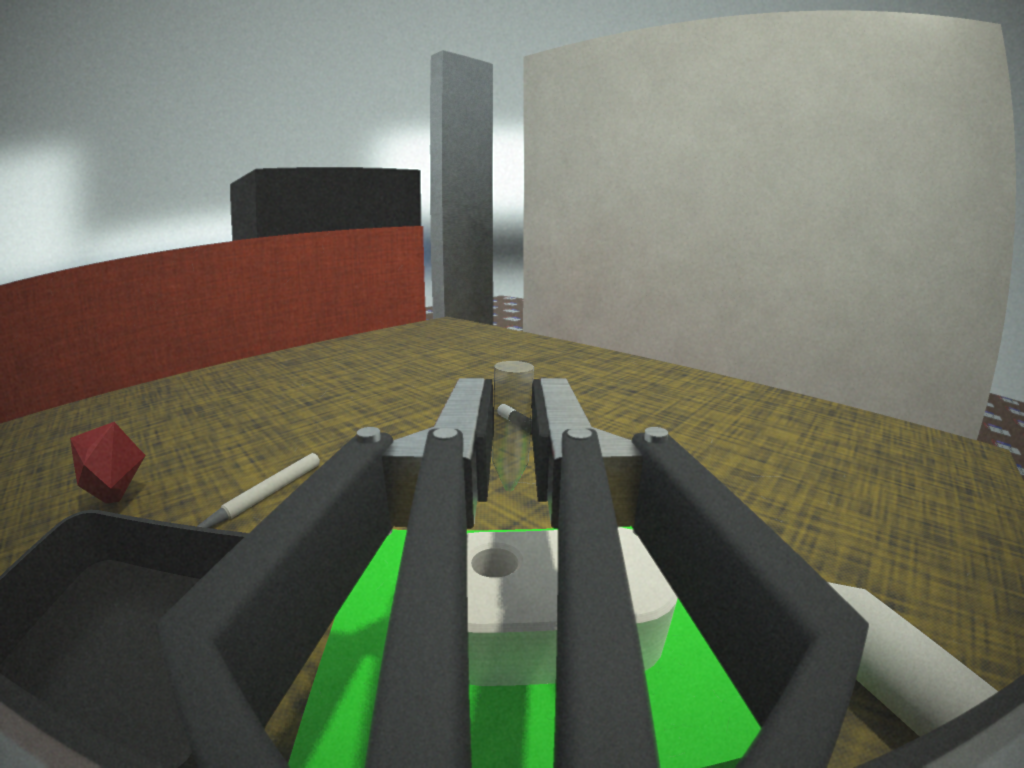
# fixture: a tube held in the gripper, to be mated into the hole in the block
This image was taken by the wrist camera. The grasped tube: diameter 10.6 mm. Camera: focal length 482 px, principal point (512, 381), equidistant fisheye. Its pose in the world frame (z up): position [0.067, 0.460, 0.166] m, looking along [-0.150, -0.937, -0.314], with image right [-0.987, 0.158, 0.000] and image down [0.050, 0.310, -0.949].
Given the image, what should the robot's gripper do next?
Tilt the tube's top 2° left, pivoting on its lower end. Move the tube 4.3 mm left and 25.4 mm toward the camera. Then guide it straight in.
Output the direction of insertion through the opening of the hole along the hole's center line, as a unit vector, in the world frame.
[0.00, 0.00, -1.00]
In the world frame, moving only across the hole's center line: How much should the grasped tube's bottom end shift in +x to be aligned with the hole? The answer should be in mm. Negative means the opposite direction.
7.6
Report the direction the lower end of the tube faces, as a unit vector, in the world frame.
[0.04, -0.01, -1.00]
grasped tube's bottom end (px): (509, 489)
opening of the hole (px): (494, 559)
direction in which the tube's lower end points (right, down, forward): [-0.04, 0.95, 0.31]
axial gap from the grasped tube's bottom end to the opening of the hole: 6.2 mm
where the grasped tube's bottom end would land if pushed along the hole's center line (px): (509, 506)
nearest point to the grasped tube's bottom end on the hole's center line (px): (494, 540)
